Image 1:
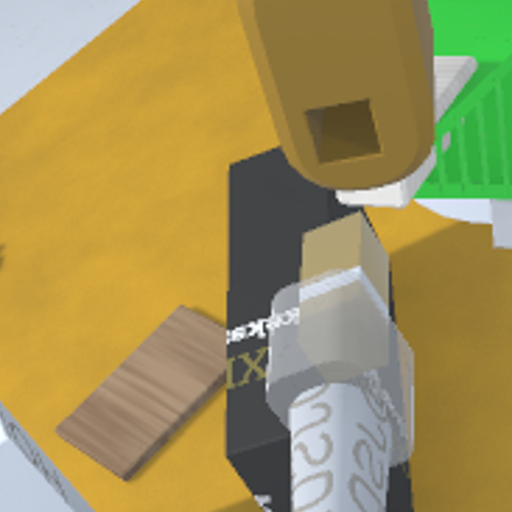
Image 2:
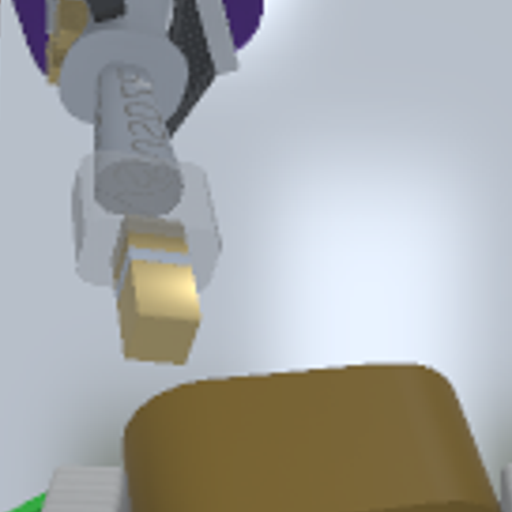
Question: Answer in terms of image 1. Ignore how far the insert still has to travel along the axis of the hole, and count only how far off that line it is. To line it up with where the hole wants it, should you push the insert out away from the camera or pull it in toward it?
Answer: Pull in
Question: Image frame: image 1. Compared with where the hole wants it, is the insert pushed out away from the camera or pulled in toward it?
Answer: Pushed out
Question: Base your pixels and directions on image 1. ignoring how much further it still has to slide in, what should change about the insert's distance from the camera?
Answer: make it closer
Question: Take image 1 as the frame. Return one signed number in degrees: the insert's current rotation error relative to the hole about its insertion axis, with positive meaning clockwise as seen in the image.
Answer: -14
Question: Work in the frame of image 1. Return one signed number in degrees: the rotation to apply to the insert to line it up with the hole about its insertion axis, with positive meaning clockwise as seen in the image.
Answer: 14
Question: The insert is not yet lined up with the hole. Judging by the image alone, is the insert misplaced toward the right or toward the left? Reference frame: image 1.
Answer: Toward the right
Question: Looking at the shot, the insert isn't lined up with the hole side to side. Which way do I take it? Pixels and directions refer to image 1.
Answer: Left
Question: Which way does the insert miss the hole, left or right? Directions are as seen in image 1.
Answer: right
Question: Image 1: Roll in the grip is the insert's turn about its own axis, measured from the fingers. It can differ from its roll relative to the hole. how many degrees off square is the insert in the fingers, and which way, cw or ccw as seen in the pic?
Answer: 29° ccw
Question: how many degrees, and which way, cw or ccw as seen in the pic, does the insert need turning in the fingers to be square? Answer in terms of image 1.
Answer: 29° cw
